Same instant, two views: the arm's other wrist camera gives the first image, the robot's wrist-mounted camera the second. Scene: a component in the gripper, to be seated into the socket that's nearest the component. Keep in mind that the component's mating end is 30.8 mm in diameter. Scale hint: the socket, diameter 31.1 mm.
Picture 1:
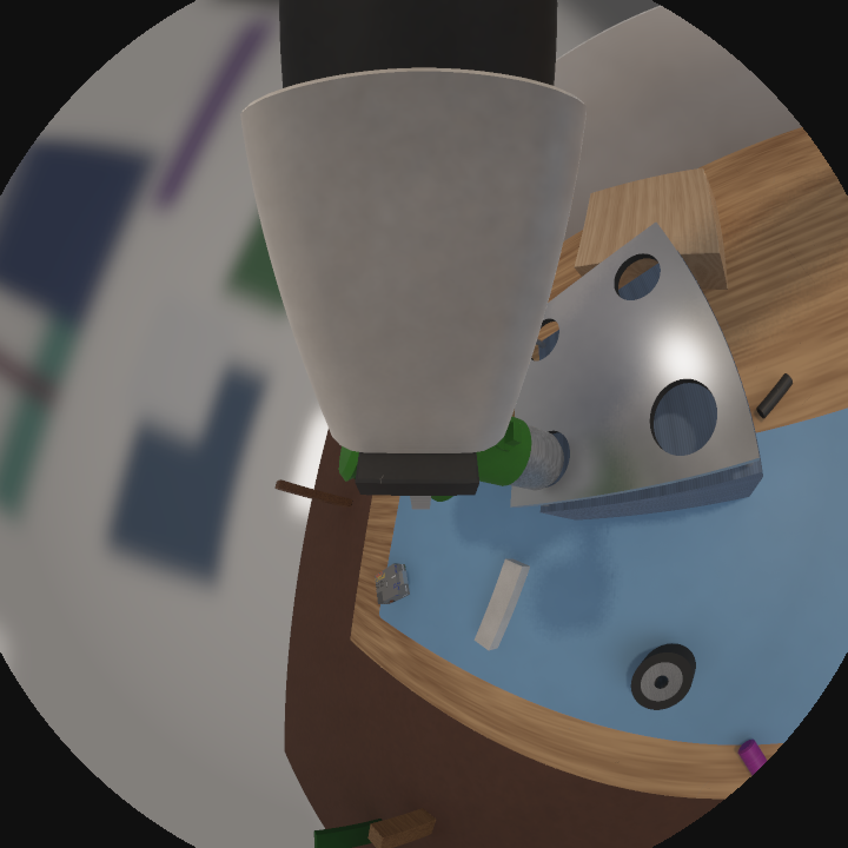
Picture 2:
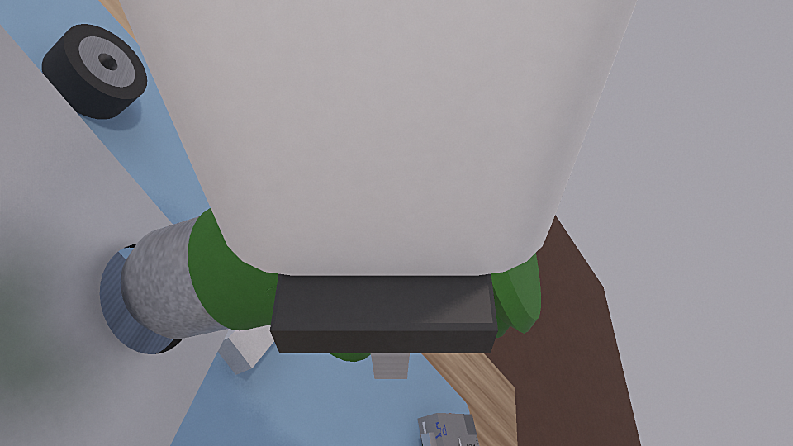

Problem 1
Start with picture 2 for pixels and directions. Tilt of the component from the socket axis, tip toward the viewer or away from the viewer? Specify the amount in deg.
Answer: 1° toward
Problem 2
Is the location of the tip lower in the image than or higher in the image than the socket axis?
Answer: higher
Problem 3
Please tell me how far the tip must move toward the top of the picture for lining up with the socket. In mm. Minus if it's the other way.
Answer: -2.2
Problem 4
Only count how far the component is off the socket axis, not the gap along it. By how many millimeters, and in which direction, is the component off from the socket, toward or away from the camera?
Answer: 2.1 mm away from the camera
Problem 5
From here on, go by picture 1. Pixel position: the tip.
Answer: [546, 463]
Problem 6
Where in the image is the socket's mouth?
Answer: [547, 458]
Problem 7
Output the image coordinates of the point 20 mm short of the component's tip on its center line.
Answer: [518, 454]
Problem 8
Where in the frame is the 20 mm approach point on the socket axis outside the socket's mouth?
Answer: [521, 449]
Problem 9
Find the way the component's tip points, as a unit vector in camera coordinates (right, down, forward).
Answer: [0.91, 0.27, 0.32]
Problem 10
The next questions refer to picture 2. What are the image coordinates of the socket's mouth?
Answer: [150, 297]
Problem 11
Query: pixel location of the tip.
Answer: [158, 286]
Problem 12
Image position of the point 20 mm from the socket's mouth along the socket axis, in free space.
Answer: [205, 281]
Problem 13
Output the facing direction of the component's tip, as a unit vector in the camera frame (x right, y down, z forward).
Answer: [-0.91, 0.24, 0.35]
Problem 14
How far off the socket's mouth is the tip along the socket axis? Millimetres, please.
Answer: 1.6 mm
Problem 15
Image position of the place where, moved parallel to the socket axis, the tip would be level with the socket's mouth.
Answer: [154, 288]
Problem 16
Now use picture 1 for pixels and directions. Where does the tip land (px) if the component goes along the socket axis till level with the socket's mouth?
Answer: [548, 463]
